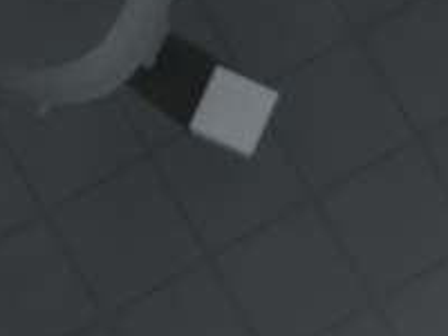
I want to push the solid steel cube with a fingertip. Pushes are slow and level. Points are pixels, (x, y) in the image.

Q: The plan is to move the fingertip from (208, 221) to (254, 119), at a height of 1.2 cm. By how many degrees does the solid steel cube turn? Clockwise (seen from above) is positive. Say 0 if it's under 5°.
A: -31
